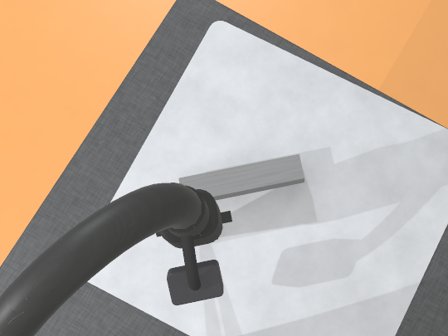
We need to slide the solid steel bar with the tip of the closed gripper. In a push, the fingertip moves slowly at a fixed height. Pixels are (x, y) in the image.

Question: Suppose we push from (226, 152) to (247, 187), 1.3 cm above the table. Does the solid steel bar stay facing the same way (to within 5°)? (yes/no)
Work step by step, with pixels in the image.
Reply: In the image, it goes mostly down.
The center of mass is at (242, 180).
The push's line passes through the center of mass.
Pushing down, through the center of mass, slides it with almost no turn.
Answer: yes
